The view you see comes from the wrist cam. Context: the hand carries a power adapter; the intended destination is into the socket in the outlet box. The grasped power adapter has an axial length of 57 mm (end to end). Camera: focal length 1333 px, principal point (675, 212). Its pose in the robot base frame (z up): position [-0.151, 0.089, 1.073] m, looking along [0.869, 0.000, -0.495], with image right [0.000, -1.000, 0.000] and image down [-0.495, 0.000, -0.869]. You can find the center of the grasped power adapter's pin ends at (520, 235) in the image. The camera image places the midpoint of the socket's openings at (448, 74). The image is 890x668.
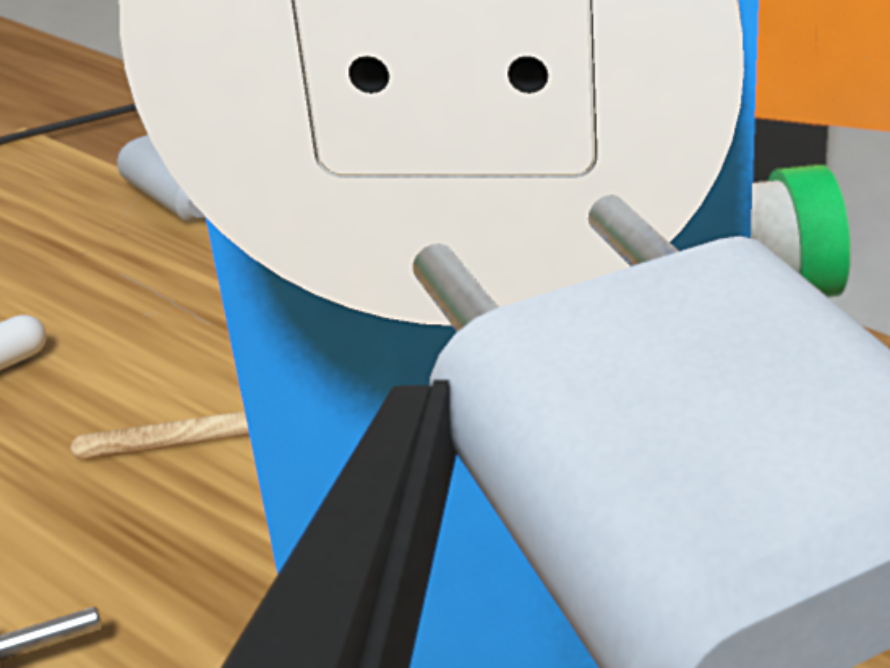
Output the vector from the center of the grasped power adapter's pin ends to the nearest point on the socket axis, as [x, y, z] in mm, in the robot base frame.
[0.0, 11.5, 3.9]
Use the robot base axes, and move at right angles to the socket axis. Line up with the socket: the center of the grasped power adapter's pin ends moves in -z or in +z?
+z
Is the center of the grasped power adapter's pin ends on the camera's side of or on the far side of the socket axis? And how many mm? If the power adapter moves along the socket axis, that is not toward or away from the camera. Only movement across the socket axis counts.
far side, 0.2 mm
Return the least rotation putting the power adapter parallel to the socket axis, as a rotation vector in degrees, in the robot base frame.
[0, 1, -30]
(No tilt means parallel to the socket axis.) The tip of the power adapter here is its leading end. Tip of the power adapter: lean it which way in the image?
Right
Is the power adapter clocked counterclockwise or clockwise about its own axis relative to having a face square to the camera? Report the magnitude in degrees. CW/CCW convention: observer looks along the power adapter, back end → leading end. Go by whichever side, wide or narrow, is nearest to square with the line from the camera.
clockwise, 32°
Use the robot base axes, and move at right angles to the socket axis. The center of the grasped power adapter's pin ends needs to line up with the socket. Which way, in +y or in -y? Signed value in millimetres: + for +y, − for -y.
11.5
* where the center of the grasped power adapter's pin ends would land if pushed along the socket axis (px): (546, 104)
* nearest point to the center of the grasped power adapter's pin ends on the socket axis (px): (402, 201)
